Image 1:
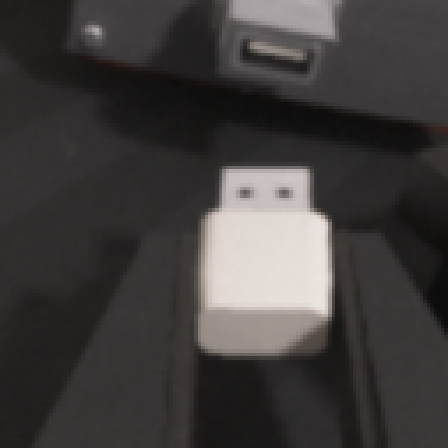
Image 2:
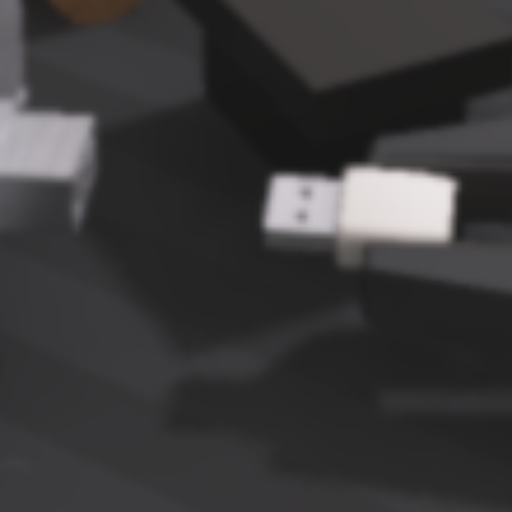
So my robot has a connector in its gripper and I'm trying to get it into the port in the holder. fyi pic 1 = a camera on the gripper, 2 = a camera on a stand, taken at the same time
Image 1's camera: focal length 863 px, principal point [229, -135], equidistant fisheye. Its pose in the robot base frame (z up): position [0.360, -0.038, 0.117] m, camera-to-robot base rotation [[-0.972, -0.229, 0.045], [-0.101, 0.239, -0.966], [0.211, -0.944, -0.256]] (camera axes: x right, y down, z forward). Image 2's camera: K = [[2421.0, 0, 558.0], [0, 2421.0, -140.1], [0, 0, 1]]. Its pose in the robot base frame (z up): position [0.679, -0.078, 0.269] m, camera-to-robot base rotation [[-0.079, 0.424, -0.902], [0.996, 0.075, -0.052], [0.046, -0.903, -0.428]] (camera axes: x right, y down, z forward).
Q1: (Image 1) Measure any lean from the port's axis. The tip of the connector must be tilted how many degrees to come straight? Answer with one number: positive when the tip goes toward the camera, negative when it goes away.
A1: -2°
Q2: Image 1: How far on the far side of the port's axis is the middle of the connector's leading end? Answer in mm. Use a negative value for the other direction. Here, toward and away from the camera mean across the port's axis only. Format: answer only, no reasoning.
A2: 4.6
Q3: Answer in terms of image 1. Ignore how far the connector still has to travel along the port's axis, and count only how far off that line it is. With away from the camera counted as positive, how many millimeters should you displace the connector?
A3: -4.6 mm
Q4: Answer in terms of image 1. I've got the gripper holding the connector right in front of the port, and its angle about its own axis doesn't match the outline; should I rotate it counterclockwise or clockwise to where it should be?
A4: Rotate it 12° clockwise.
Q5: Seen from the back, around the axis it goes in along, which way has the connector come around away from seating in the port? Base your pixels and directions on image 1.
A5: Counterclockwise
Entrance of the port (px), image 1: [276, 57]
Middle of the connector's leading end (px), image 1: [265, 180]
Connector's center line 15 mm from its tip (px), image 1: [264, 250]
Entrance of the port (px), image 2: [84, 174]
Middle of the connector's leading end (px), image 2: [268, 211]
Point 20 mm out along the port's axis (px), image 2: [207, 180]
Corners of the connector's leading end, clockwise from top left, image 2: [273, 175], [273, 194], [264, 247], [264, 228]
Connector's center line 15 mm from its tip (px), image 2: [360, 218]
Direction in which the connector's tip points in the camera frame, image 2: [-1.00, -0.09, -0.03]
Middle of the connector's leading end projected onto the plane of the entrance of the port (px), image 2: [84, 201]
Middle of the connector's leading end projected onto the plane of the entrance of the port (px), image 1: [266, 80]
